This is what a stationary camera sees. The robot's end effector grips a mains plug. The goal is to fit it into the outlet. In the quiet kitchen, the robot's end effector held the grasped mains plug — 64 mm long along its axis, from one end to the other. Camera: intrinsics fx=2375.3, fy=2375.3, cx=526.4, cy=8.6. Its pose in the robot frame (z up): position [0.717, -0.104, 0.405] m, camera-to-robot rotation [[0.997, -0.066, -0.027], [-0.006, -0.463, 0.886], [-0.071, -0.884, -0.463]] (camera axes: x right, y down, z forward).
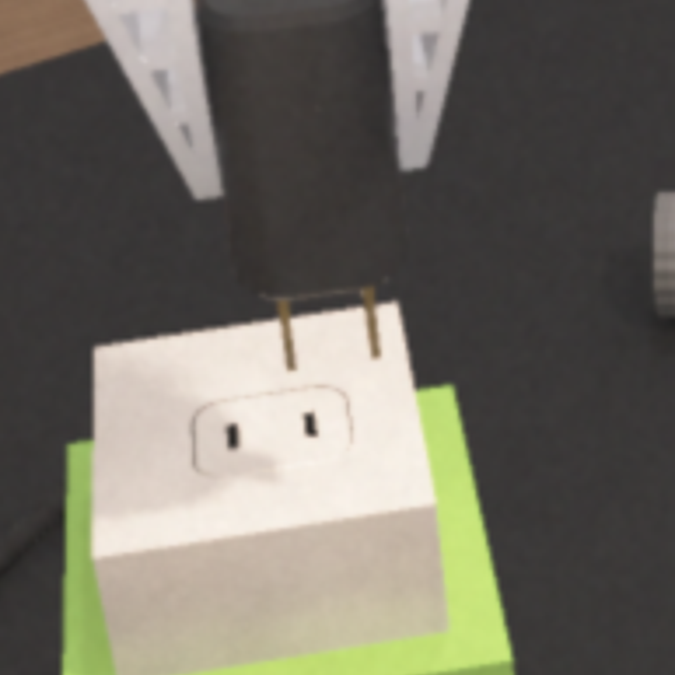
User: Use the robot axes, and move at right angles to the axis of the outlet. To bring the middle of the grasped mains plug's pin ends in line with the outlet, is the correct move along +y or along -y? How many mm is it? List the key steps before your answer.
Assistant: Move right ≈ -11.1 mm, along [0.99, 0.16, 0.00]
Move to the far side ≈ 22.1 mm, along [-0.16, 0.99, 0.00]
y: -11.1 × 0.16 + 22.1 × 0.99 = 20.1 mm
Answer: +y, 20.1 mm

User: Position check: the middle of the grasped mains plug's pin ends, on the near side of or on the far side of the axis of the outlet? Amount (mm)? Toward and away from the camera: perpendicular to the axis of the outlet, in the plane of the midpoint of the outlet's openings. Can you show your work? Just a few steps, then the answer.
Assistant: Tip at [332, 354], outlet at [271, 430]
Gap along the axis ≈ 28.6 mm
Pushed straight in, it lands at [352, 504]
Its miss has a component of 86.0 px to the near side
Scale that way ≈ 3.89 px/mm
Offset = 86.0 / 3.89 = 22.1 mm
Answer: near side, 22.1 mm

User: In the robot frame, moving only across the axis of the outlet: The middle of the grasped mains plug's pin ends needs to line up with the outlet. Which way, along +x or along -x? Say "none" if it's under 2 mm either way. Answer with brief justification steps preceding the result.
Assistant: Move right ≈ -11.1 mm, along [0.99, 0.16, 0.00]
Move to the far side ≈ 22.1 mm, along [-0.16, 0.99, 0.00]
x: -11.1 × 0.99 + 22.1 × -0.16 = -14.5 mm
Answer: -x

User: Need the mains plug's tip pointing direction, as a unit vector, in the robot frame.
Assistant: [-0.01, -0.01, -1.00]

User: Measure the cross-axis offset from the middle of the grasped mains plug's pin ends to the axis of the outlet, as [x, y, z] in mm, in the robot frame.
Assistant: [-14.5, 20.0, 0.0]

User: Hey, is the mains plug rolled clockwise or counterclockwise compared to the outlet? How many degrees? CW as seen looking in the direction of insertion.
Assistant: 0 degrees

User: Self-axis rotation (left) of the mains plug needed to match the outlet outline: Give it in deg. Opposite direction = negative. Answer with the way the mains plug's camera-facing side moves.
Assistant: 0

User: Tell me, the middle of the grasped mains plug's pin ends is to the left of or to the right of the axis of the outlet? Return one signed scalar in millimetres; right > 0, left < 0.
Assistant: 11.1

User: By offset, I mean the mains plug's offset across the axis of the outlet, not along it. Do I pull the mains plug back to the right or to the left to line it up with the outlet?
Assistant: left

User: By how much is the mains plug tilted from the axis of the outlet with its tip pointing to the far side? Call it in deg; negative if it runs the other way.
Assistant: 0

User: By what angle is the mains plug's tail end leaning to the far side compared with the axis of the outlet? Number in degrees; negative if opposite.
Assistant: 0
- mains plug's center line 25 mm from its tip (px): [315, 213]
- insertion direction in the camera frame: [0.07, 0.88, 0.46]
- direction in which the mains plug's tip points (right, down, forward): [0.06, 0.89, 0.46]
